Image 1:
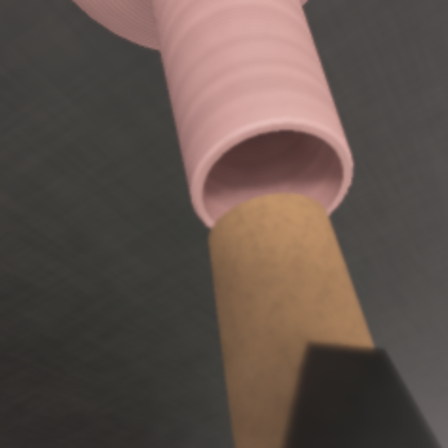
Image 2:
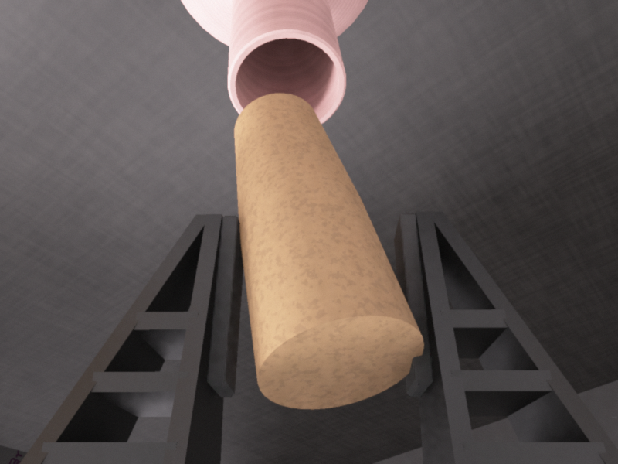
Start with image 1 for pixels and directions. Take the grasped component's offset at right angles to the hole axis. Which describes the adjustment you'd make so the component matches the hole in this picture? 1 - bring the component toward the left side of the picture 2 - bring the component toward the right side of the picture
2

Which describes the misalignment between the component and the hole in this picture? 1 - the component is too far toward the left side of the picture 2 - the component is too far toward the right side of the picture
1

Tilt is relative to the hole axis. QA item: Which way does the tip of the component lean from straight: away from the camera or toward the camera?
The tip leans 7° toward the camera.

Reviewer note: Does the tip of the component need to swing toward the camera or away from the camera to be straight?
The tip needs to swing 7° away from the camera.

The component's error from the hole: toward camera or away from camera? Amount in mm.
Toward camera, 3.2 mm.
